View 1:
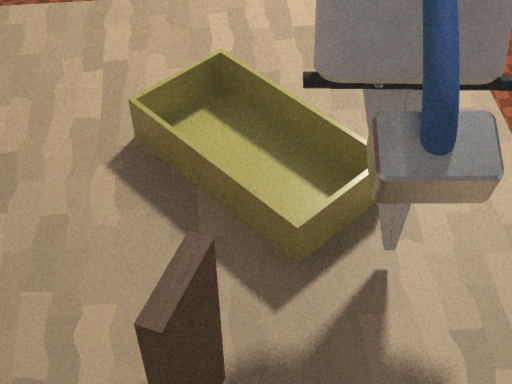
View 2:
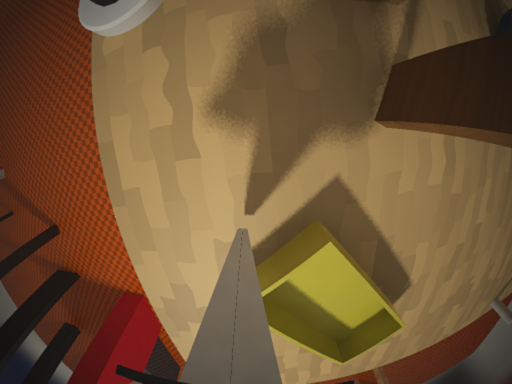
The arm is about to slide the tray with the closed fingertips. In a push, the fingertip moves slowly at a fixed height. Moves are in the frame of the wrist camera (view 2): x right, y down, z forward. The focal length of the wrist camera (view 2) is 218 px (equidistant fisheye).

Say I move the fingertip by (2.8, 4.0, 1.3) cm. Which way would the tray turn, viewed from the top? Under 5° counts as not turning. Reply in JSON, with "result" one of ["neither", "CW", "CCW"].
{"result": "neither"}
